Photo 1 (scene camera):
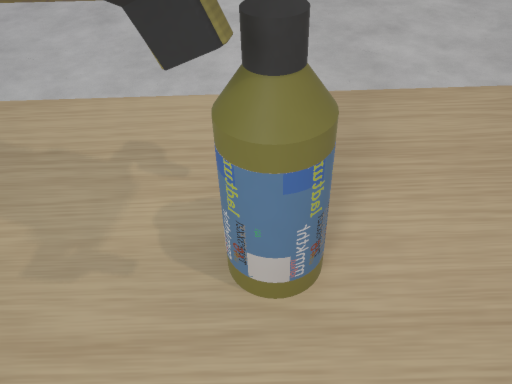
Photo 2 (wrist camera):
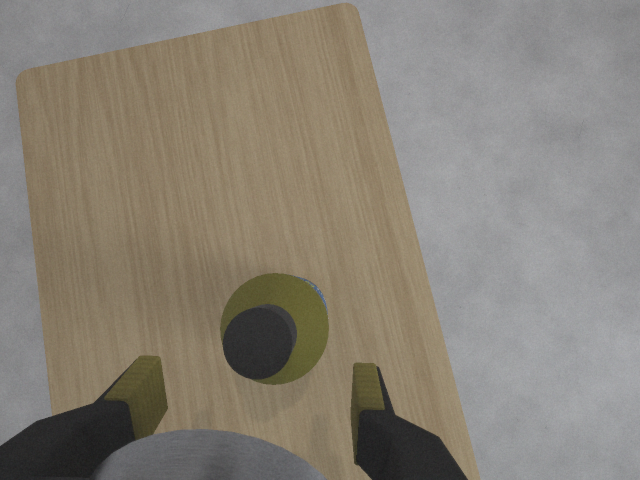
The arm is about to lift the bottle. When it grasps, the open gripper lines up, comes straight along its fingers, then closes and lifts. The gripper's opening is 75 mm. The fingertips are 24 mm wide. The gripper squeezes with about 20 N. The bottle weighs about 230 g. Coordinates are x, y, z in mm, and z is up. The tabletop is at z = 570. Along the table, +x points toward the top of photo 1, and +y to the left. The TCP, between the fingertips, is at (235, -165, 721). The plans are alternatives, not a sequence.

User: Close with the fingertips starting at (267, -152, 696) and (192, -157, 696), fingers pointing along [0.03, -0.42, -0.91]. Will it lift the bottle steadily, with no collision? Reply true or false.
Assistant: false

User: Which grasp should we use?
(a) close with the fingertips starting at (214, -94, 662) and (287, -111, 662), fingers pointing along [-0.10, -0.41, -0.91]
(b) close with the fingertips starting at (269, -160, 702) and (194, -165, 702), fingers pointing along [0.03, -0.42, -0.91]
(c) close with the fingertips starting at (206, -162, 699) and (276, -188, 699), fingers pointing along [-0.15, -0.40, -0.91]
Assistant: (c)

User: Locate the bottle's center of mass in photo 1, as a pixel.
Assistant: (274, 180)

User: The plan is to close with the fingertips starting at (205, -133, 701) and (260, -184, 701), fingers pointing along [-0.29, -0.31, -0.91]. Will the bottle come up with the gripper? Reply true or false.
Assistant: false

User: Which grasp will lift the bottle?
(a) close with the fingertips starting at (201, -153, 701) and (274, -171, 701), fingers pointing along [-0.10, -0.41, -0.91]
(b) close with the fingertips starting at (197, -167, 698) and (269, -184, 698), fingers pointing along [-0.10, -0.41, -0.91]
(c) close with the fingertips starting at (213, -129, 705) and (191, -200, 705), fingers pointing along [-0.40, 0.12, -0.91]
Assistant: (b)

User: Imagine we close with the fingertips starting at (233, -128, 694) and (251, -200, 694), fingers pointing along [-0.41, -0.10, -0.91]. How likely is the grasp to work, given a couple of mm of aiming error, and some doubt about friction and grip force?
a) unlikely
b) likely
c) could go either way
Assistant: c

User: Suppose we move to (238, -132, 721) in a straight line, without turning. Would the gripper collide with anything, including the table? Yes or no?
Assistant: No
